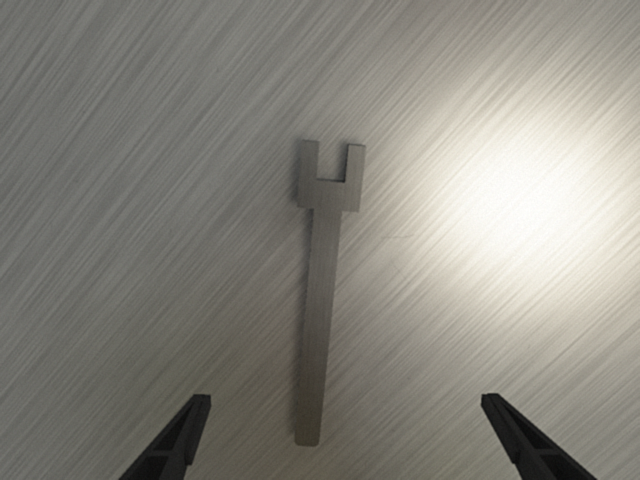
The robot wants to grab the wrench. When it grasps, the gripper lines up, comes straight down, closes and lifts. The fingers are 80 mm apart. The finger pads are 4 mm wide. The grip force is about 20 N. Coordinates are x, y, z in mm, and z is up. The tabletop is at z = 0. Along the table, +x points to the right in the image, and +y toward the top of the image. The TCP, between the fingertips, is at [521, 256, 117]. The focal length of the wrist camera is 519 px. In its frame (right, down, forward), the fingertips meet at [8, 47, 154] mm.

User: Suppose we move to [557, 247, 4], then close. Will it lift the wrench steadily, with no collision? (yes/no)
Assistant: no
